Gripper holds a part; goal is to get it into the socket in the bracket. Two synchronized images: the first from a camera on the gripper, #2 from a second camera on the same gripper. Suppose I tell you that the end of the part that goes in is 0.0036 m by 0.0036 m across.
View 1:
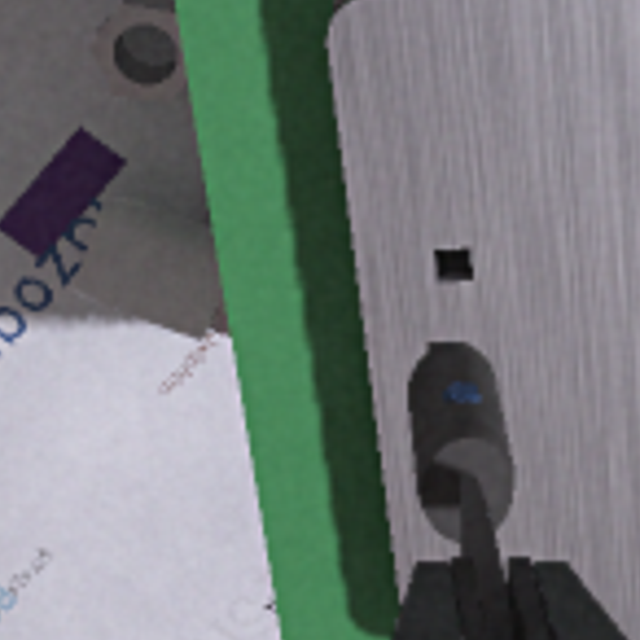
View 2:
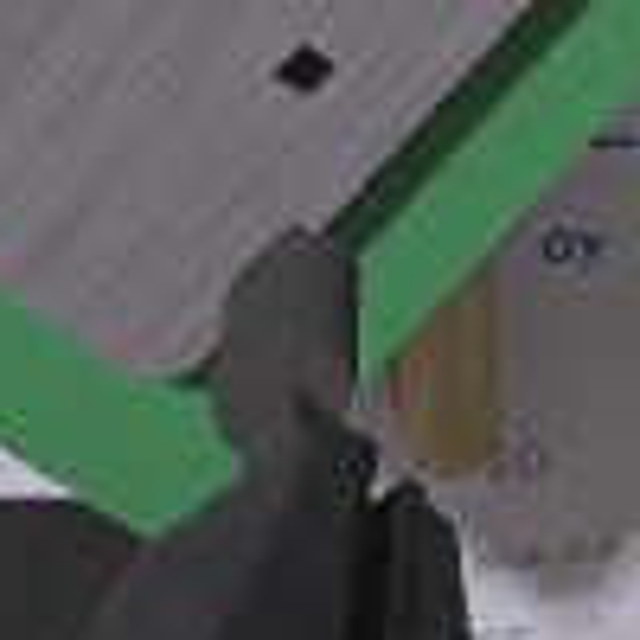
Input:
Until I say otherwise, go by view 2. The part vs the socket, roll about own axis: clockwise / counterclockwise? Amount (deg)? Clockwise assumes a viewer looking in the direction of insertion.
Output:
Can't tell exactly from this view: probably between 13° clockwise and 19° counterclockwise. I'd look again from closer, or from another side.

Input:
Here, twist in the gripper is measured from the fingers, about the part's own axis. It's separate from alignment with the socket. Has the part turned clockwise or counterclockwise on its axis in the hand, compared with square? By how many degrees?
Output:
Unclear from this view: somewhere between 25° clockwise and 7° counterclockwise. I'd look again from closer, or from another side.

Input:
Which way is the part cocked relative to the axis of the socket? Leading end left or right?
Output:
Right

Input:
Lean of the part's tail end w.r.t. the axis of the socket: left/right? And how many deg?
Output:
5° left

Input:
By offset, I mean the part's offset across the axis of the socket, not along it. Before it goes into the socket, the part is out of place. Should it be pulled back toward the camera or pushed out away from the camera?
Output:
Pulled back

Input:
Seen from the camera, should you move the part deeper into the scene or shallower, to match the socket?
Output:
Shallower

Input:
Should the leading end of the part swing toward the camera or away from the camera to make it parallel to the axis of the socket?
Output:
Toward
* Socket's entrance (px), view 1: (453, 265)
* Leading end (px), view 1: (446, 359)
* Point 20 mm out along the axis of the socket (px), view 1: (452, 370)
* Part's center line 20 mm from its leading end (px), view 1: (466, 484)
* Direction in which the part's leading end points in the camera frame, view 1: [0.00, -0.37, 0.93]
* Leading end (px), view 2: (295, 251)
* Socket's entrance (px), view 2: (306, 72)
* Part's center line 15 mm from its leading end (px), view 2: (287, 356)
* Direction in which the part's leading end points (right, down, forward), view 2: [-0.09, -0.35, 0.93]
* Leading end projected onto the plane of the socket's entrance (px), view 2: (278, 105)
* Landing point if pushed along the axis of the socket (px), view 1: (449, 234)

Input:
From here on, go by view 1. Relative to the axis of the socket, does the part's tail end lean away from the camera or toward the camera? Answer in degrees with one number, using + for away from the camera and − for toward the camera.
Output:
-3

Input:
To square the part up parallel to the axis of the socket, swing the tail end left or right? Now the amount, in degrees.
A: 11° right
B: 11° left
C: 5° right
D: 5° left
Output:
D
